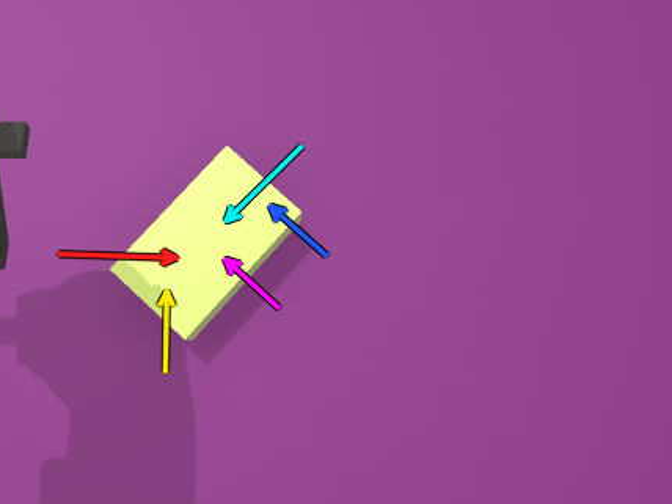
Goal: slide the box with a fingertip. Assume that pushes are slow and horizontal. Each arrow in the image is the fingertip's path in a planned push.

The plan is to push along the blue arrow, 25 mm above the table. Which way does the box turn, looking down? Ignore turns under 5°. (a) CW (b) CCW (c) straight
b
